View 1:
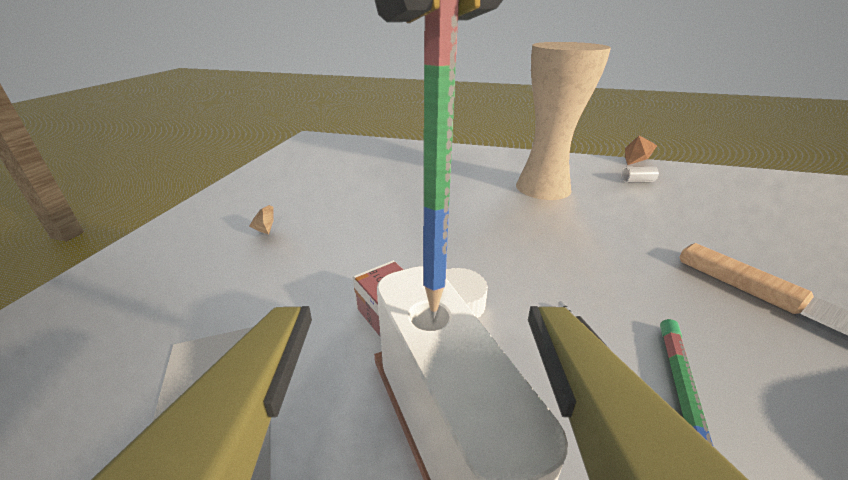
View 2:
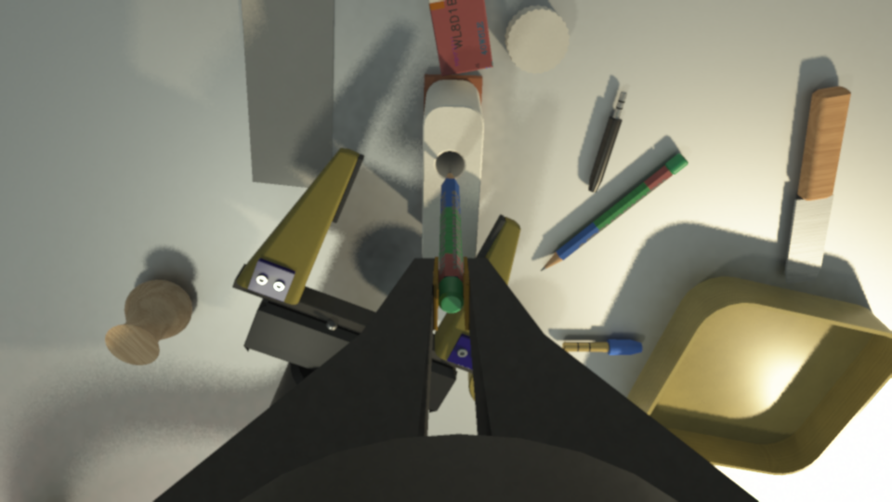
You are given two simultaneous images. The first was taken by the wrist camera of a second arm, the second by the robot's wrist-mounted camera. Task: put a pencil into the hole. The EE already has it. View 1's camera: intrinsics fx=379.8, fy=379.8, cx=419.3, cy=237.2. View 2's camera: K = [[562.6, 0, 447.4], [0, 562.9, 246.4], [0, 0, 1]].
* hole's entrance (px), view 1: (429, 314)
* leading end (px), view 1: (433, 317)
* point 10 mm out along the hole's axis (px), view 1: (430, 292)
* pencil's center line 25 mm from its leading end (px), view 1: (435, 256)
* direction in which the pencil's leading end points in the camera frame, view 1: [0.00, 0.84, 0.54]
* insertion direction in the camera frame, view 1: [0.00, 0.84, 0.54]
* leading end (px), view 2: (450, 172)
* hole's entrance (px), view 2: (449, 165)
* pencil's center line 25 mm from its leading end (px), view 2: (450, 195)
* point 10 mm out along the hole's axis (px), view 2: (449, 173)
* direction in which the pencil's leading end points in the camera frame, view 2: [0.00, -0.50, 0.86]
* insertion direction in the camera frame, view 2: [0.00, -0.50, 0.86]
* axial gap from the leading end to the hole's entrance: 1.2 mm
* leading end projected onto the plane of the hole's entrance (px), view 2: (450, 171)
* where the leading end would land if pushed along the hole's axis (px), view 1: (433, 320)
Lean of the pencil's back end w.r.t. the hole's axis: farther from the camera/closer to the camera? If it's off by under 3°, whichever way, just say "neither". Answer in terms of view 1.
neither
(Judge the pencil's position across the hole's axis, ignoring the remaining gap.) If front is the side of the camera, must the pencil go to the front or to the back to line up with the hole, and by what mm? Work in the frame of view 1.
To the back, 2.4 mm.
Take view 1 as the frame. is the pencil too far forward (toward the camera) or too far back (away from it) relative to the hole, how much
too far forward, 2.4 mm
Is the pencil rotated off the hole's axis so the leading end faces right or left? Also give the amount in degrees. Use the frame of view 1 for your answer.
0°
